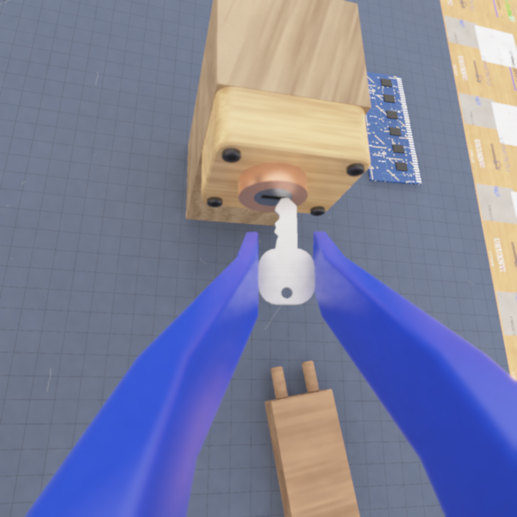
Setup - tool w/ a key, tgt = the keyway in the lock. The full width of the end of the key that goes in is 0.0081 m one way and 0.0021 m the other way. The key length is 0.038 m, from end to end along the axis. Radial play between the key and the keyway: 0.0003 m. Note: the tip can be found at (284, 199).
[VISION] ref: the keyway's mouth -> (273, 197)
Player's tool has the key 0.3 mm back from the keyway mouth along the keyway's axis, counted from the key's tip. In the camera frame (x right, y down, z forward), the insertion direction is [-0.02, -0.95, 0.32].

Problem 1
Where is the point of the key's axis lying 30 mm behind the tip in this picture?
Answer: (286, 280)
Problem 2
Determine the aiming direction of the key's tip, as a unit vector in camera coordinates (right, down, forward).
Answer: [0.00, -0.98, 0.18]
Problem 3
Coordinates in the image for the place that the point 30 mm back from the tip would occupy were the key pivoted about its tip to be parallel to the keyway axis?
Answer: (289, 278)
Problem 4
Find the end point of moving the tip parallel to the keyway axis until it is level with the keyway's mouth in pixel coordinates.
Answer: (284, 198)
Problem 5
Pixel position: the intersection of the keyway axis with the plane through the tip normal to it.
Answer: (273, 198)
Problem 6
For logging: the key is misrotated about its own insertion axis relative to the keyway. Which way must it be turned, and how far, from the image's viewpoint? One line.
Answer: clockwise 15 degrees
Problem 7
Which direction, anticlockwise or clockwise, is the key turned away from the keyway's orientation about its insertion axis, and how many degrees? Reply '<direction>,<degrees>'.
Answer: anticlockwise,15
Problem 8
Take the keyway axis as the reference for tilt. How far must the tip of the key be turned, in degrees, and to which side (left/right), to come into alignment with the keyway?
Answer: 2 degrees, left
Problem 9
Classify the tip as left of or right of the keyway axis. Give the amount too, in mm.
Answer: Right, 4.3 mm
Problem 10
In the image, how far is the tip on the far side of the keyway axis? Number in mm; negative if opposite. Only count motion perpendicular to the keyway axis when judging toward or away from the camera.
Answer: 1.3
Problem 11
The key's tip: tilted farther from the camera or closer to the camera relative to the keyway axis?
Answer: Closer
